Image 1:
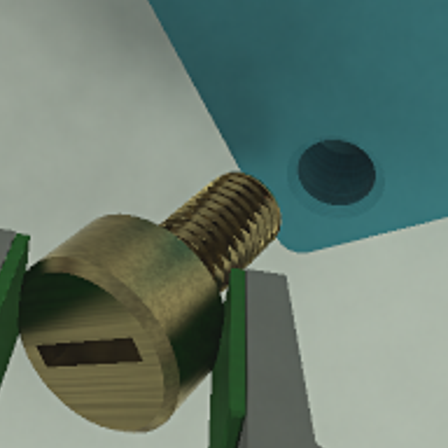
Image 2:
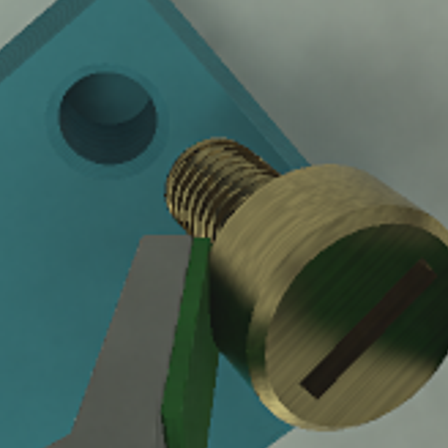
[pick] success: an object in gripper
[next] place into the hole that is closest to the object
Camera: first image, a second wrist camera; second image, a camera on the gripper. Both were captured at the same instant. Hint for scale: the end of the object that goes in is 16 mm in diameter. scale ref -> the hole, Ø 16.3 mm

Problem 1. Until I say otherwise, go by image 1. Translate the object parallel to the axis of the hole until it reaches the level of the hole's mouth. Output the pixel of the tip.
[267, 147]

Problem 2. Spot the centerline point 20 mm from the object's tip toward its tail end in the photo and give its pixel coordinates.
[188, 260]

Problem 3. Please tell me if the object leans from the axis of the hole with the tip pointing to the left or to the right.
Right

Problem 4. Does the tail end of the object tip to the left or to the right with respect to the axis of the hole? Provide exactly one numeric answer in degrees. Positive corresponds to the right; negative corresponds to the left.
-17.7

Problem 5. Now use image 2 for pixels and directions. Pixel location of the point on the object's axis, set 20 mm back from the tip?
[267, 236]

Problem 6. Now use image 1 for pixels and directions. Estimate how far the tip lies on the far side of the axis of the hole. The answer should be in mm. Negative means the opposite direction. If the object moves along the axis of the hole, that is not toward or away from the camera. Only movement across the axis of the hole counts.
-3

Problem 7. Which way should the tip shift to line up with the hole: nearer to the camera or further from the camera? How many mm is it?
3 mm further

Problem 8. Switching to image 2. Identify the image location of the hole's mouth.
[108, 123]

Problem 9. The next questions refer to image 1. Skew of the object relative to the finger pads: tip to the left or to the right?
Right

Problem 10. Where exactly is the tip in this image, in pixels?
[245, 208]

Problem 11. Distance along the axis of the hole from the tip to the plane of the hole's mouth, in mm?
22 mm

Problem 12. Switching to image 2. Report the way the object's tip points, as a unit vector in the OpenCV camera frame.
[-0.48, -0.45, 0.75]

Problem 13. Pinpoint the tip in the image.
[211, 185]

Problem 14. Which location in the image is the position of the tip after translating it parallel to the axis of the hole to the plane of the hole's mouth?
[200, 135]

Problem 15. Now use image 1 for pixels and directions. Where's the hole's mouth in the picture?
[334, 178]

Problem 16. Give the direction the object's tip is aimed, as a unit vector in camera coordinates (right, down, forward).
[0.53, -0.38, 0.76]
